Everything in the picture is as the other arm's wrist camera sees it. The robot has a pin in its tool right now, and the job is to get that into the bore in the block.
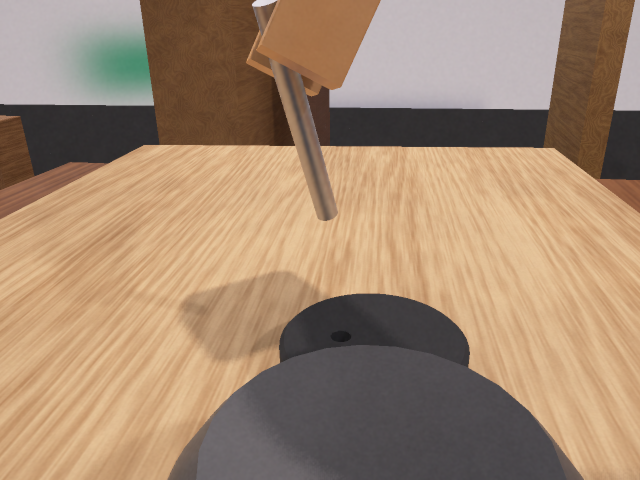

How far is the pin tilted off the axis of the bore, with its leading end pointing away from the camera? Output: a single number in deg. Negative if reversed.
18
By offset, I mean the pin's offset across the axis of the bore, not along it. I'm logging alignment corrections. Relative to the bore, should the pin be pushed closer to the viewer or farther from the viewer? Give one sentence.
It should be pushed farther from the viewer.
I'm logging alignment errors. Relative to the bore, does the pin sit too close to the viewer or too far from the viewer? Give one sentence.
It sits too close to the viewer.
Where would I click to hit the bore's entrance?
[340, 335]
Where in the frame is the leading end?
[327, 213]
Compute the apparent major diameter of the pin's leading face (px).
22 px
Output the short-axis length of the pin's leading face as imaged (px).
13 px
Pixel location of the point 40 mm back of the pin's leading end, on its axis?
[279, 47]
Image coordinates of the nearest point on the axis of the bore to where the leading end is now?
[340, 212]
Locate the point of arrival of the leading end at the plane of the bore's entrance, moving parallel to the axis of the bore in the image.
[329, 337]
